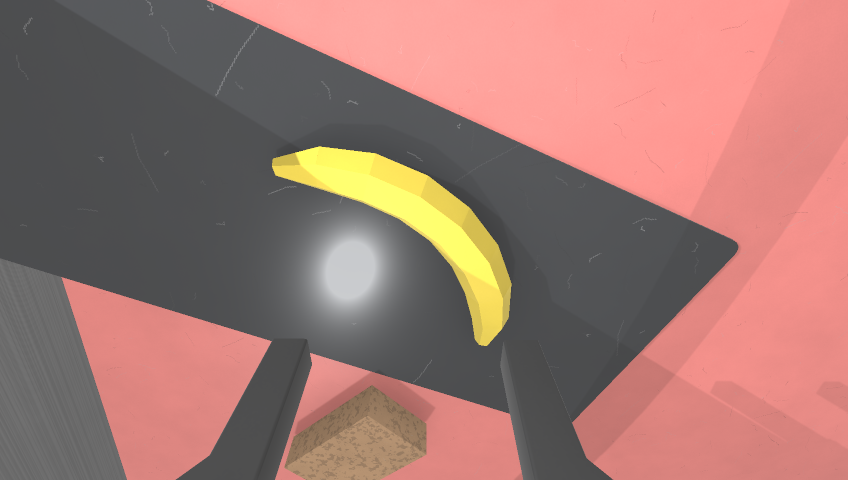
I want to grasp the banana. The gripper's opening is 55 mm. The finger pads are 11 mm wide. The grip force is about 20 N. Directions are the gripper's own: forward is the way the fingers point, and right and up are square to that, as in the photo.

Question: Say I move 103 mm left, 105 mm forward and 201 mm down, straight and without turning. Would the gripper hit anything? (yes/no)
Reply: no
